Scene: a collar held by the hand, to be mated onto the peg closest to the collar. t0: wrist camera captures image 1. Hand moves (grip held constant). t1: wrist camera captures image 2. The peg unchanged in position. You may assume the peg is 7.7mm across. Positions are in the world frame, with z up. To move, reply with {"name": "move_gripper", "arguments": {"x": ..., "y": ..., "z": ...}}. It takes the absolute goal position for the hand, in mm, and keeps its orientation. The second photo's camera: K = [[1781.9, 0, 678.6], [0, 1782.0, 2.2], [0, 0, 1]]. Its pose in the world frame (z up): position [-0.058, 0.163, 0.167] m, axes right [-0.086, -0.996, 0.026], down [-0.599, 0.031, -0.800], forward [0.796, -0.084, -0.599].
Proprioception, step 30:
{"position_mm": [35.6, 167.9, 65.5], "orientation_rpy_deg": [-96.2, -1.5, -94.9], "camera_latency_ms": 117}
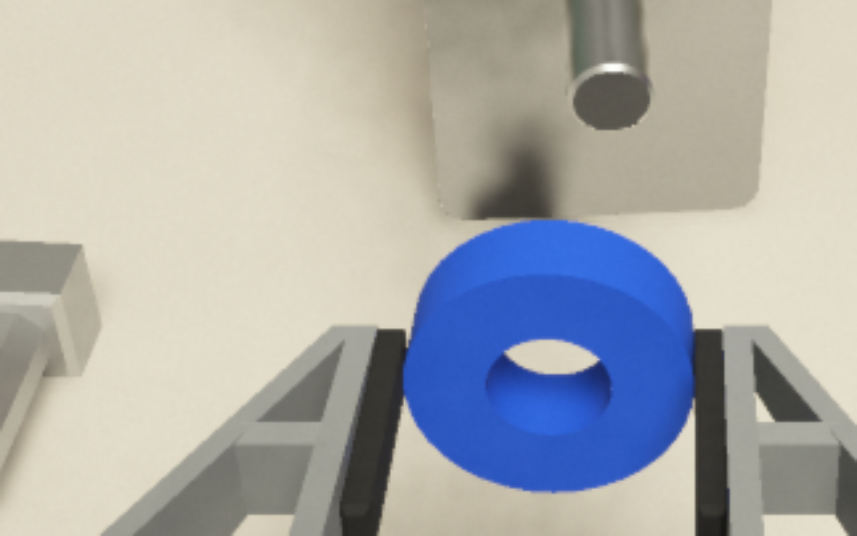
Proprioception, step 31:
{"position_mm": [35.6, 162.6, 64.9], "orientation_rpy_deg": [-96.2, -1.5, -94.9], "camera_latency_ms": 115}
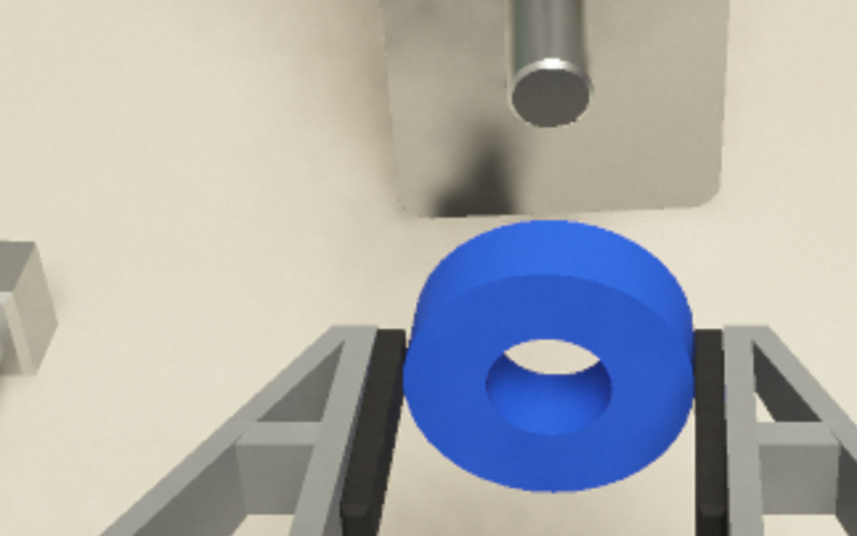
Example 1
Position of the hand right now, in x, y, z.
[35.6, 162.6, 64.9]
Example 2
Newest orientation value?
[-96.2, -1.5, -94.9]
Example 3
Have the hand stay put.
{"name": "move_gripper", "arguments": {"x": 35.6, "y": 162.6, "z": 64.9}}
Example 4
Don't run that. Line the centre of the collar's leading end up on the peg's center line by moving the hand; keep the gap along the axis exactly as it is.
{"name": "move_gripper", "arguments": {"x": 35.6, "y": 162.2, "z": 69.3}}
